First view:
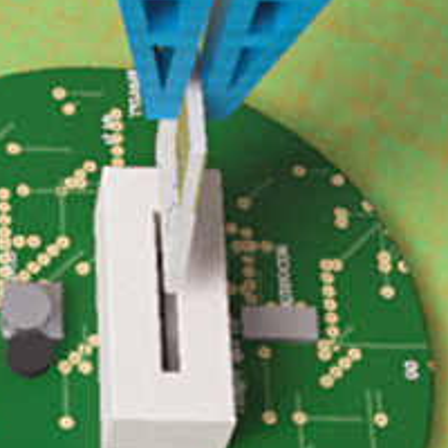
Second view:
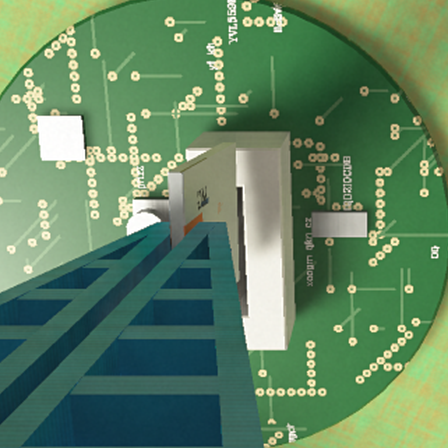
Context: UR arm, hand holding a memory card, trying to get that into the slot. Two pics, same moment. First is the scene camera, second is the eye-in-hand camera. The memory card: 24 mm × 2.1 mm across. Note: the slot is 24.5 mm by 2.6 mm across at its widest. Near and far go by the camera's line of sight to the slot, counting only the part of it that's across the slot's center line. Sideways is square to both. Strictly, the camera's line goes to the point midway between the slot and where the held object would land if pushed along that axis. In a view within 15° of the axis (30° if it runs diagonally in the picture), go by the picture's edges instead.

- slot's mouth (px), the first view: (168, 288)
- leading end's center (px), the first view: (168, 218)
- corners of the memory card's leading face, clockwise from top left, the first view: (156, 147), (171, 147), (181, 293), (165, 293)
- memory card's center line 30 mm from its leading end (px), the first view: (190, 81)
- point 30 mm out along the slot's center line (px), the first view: (199, 178)
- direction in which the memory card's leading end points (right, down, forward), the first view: [0.02, 0.54, 0.84]
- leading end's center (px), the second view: (231, 211)
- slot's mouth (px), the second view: (237, 253)
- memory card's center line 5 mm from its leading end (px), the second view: (224, 217)
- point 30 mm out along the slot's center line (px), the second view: (200, 327)
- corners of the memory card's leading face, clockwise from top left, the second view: (223, 142), (235, 142), (239, 279), (227, 279)
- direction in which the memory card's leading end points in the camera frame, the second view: [0.03, -0.15, 0.99]
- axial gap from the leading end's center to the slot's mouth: 3.5 mm
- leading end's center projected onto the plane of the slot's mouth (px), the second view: (235, 205)
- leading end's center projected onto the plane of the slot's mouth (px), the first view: (165, 231)
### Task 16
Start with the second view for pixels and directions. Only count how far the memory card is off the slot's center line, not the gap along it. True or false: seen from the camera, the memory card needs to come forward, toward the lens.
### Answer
False
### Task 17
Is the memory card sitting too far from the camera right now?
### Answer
No
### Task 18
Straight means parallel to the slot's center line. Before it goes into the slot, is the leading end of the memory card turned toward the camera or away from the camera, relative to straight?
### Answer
away
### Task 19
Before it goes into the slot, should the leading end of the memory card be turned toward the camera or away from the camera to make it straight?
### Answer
toward
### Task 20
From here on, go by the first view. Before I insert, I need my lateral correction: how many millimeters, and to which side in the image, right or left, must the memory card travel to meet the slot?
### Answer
2.5 mm, right
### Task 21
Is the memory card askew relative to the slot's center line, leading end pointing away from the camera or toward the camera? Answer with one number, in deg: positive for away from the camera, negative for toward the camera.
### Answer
-5
